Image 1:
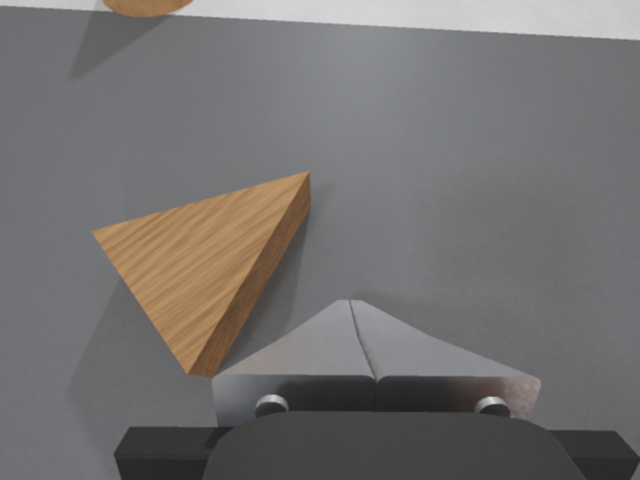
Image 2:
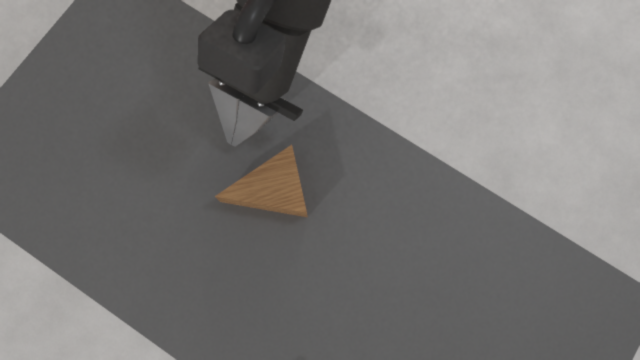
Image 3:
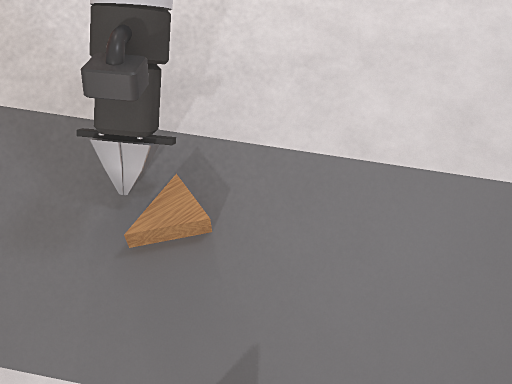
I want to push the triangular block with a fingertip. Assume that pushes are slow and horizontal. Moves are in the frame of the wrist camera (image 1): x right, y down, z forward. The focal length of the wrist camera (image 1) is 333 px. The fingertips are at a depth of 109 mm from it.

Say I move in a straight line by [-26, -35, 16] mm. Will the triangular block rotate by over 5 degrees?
Yes

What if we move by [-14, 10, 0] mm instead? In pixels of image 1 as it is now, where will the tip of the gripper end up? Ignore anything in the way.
[306, 338]

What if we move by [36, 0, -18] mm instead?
[485, 320]

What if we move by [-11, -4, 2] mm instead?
[314, 293]

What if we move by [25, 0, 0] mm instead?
[426, 306]
